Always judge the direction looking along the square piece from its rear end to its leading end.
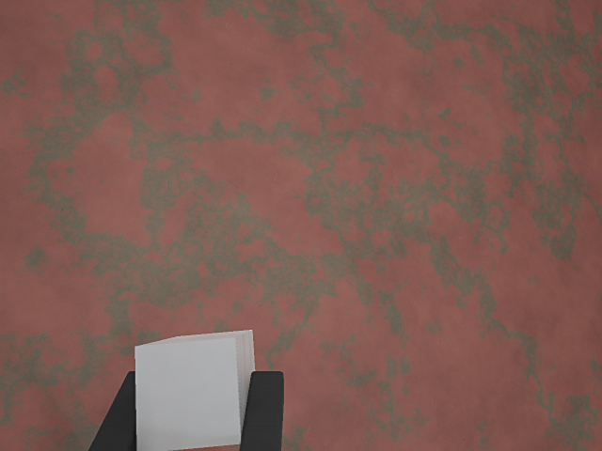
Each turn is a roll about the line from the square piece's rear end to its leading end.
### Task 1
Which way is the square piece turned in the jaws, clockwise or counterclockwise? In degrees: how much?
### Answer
Counterclockwise, 5°
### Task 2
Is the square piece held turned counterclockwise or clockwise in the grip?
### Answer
Counterclockwise
